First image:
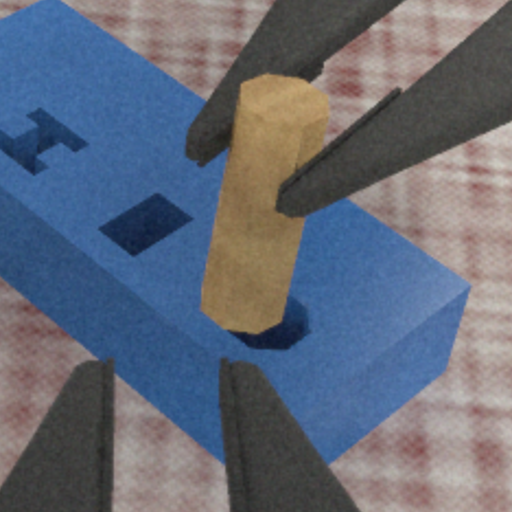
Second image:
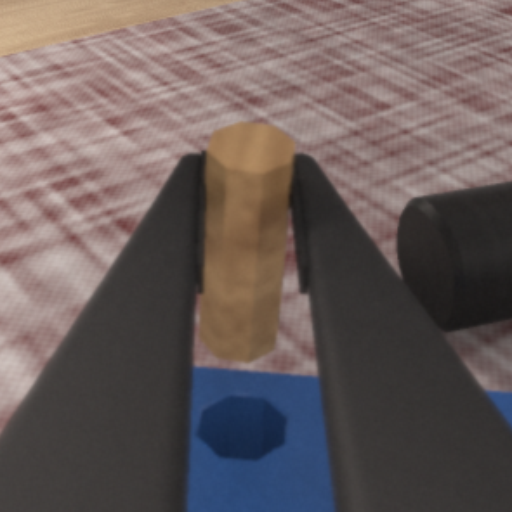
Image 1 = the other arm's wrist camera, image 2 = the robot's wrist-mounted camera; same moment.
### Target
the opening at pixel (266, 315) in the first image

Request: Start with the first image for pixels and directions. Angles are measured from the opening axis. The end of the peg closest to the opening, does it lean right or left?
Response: It leans left.
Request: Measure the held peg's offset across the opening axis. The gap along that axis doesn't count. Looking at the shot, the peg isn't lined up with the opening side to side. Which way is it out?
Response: Left
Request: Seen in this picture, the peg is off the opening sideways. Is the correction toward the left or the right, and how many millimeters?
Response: Toward the right, 4.1 mm
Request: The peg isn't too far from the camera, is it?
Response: No, it isn't.
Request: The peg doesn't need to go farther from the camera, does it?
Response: Yes, it does.
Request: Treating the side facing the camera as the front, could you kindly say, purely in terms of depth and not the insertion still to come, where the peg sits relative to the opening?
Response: In front of it
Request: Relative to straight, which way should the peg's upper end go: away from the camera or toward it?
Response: Its upper end should go toward the camera.
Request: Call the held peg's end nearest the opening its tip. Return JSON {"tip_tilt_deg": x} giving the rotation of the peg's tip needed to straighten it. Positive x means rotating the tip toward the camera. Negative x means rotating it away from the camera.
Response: {"tip_tilt_deg": -7}
